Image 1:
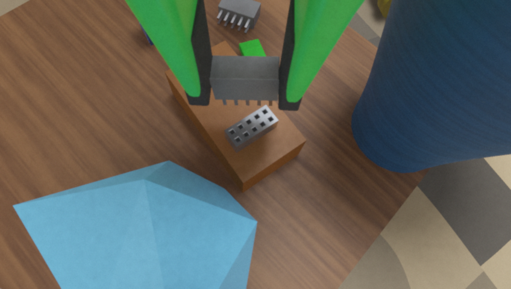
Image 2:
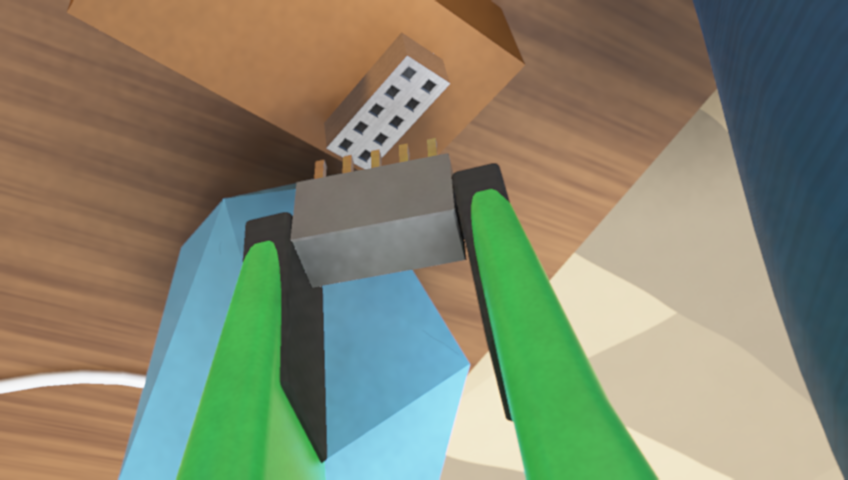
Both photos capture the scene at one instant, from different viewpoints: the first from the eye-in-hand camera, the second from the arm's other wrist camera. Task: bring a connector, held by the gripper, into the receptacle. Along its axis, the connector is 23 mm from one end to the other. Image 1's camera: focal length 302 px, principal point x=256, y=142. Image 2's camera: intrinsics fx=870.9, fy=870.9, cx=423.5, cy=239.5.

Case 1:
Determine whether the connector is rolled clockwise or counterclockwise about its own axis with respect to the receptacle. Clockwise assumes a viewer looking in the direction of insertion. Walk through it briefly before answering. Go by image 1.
Across its leading end, its midline runs from x=224, y=98 to x=272, y=99
Matched to the receptacle, that would run from x=228, y=111 to x=267, y=87
So it's rolled about 38° clockwise
Answer: Clockwise
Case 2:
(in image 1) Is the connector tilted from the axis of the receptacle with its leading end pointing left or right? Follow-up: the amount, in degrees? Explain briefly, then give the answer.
Leading end at x=248, y=99
20 mm back along its center line: x=245, y=71
If it were straight, that would be at x=250, y=73
The difference has a component of 5.0 px left
At about 2.56 px/mm, that's 5.0 / 2.56 = 2.0 mm
Its back end leans asin(2.0 / 20) = 6° that way, so its leading end points right
Answer: Right, 6 degrees
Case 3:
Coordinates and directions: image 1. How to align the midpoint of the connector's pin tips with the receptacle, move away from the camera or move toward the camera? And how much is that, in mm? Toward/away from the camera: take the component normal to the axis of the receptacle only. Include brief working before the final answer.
Image 1: leading end at x=248, y=99, receptacle at x=251, y=125
Image 2: leading end at x=379, y=164, receptacle at x=387, y=116
Let g be the gap along the axis, d the offset away from image 1's camera, and s the offset to the right in image 1
s ≈ -2.8 mm
In image 1 it looks 11.5 mm out along the axis: 0.42 g + 0.91 d + 0.02 s = 11.5
In image 2 it looks 8.1 mm out along the axis: 0.58 g - 0.81 d - 0.04 s = 8.1
Solving: g = 19.2 mm, d = 3.9 mm
Answer: Toward, 3.9 mm
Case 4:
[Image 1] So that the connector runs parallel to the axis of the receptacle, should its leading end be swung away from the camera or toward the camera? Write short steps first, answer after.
If it were straight, the connector would be seen about 30° from end-on
It's seen about 32° from end-on
Its back end leans 32 - 30 = 2° away from the camera, so its leading end points toward the camera
Answer: Away
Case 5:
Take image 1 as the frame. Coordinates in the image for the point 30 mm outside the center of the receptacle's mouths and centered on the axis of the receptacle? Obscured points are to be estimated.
x=255, y=94
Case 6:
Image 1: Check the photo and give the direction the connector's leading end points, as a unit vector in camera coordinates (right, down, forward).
[0.03, 0.41, 0.91]
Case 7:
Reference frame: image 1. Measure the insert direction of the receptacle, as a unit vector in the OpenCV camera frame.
[-0.06, 0.37, 0.93]
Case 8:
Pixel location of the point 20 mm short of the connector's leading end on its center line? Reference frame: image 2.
x=380, y=239
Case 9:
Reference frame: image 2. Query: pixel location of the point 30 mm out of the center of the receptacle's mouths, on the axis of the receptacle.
x=406, y=216
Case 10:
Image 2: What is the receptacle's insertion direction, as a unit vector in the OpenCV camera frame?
[-0.14, -0.68, 0.72]
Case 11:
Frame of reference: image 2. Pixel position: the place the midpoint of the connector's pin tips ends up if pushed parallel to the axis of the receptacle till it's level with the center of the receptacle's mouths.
x=369, y=104
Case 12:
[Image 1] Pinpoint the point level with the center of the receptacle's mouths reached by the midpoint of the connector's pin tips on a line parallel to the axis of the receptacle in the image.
x=246, y=117
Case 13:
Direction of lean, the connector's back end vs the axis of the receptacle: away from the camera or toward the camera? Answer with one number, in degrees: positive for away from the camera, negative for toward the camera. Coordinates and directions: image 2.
-2
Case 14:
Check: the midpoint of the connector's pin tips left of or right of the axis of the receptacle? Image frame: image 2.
Left
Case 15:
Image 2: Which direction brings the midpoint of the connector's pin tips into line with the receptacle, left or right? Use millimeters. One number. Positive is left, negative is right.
-3.0
